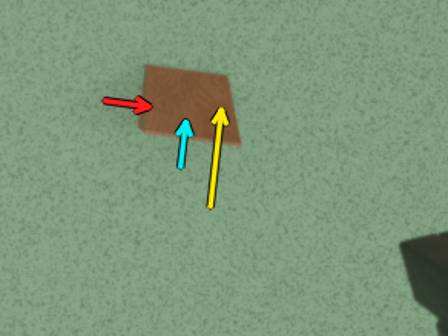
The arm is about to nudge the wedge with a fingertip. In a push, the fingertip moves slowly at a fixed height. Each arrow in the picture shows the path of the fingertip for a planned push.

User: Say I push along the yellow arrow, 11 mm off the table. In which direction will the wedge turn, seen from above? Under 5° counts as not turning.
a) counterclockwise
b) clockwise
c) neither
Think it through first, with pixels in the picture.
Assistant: The push goes from [210, 206] to [221, 110].
In the picture, it goes mostly up.
The center of mass is at [185, 111].
The push's line passes right of the center of mass.
Pushing up, right of the center of mass, turns it counterclockwise.
Answer: a
